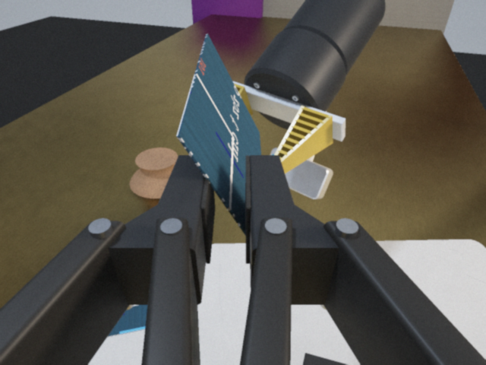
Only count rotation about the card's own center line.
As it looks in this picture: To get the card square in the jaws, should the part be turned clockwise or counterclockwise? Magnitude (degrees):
Clockwise, 26 degrees
